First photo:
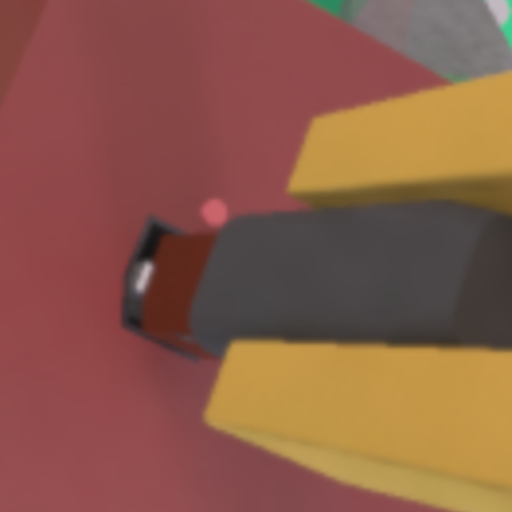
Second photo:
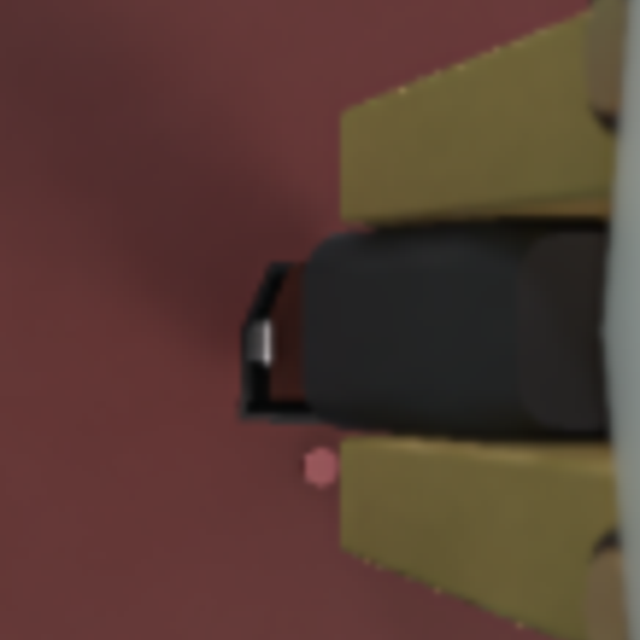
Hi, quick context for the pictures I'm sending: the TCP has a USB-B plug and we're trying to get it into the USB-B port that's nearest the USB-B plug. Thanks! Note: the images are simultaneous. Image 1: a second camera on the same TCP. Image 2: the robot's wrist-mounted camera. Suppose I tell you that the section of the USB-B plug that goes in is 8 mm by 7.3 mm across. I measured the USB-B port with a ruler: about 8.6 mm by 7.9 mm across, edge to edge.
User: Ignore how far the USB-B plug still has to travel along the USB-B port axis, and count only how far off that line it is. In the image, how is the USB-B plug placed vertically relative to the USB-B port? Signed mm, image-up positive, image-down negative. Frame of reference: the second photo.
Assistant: +0.8 mm
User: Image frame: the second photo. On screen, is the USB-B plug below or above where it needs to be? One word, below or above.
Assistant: above
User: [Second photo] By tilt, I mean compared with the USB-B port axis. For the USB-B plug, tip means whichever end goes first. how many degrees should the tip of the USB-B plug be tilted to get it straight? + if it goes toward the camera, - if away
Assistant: +5°
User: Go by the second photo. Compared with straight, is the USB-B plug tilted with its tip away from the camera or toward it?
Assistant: It's tilted with its tip away from the camera.
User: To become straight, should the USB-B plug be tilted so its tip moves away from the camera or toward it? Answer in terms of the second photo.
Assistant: It should be tilted so its tip moves toward the camera.
